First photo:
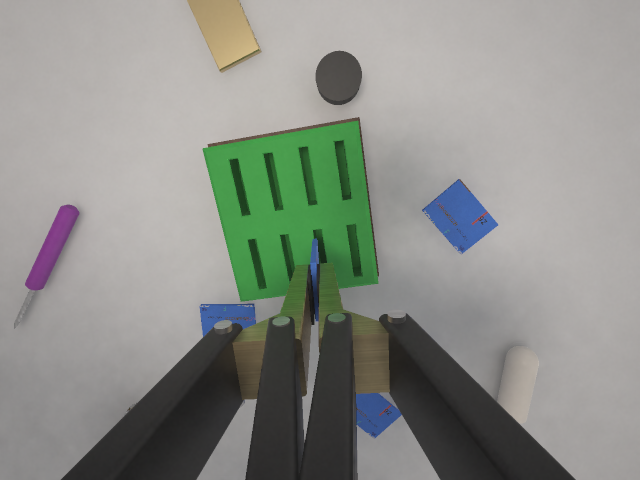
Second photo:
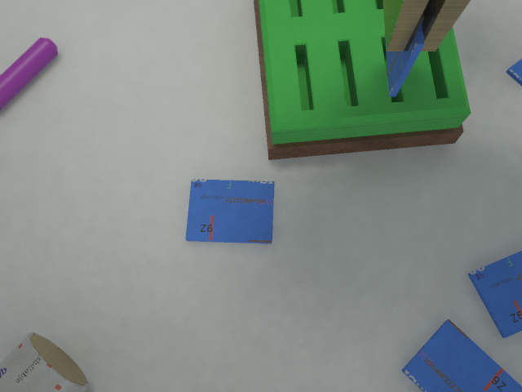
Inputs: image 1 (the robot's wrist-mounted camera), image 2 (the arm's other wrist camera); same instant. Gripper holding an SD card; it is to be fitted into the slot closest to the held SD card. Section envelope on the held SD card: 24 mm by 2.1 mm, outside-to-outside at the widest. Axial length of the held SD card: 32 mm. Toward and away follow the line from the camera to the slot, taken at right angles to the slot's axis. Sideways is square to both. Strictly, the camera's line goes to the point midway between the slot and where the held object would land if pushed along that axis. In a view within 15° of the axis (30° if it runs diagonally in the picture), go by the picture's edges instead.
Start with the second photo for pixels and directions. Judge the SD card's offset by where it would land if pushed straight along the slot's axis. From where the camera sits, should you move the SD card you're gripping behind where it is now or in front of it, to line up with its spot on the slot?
Behind
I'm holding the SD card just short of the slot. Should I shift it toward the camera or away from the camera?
I should shift it away from the camera.
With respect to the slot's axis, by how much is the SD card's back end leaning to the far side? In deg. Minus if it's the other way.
1
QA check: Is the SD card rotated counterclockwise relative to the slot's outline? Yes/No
No
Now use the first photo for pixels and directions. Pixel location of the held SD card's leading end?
[316, 263]
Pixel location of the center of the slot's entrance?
[321, 255]
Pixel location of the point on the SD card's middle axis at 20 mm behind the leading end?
[316, 280]
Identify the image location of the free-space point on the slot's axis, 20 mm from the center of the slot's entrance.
[320, 271]
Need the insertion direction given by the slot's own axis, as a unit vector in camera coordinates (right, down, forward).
[0.05, -0.29, 0.95]
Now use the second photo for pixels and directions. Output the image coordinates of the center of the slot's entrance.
[392, 68]
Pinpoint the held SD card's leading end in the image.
[389, 65]
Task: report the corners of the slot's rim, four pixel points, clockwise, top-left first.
[381, 36], [392, 35], [403, 101], [392, 102]
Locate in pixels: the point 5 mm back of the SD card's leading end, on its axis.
[393, 57]
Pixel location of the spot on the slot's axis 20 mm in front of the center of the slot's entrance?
[406, 36]
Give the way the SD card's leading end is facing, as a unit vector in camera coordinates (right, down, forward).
[0.00, 0.27, 0.96]
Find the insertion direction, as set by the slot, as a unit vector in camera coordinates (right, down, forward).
[0.03, 0.26, 0.96]
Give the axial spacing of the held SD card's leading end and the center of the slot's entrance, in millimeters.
5.3
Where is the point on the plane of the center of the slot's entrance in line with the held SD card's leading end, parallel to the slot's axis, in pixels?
[386, 72]
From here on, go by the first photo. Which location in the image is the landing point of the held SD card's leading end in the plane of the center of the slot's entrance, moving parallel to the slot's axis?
[317, 259]
